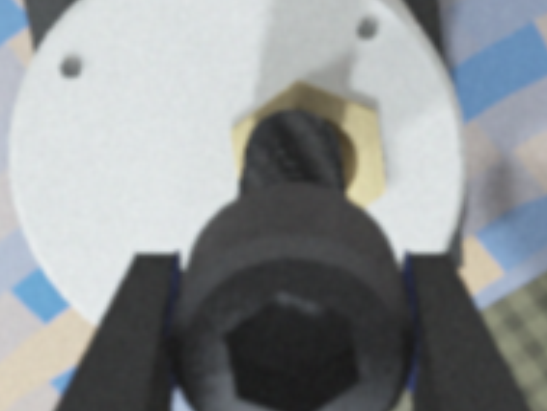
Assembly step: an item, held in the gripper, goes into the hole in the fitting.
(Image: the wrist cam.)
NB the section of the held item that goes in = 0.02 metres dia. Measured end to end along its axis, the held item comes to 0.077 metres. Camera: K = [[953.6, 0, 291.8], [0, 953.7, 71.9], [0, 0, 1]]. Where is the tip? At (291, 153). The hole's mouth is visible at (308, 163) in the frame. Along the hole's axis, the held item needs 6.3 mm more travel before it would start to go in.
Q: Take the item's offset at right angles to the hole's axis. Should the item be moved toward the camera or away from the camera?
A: away from the camera

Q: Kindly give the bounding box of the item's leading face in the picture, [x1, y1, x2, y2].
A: [246, 110, 336, 195]

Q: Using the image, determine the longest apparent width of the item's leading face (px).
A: 90 px

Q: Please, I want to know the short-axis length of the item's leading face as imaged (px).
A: 85 px

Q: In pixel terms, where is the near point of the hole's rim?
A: (307, 115)

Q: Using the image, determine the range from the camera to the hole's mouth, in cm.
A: 20.0 cm

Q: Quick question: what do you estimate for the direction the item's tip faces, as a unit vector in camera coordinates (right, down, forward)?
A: [0.00, -0.24, 0.97]

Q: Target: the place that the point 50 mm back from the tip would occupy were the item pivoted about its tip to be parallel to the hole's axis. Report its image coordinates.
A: (292, 262)

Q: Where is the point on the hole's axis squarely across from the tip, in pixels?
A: (309, 173)

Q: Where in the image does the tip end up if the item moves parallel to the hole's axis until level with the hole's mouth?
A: (291, 143)

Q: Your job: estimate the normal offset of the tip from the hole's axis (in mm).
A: 5.5 mm

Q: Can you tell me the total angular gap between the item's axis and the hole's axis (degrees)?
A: 0°
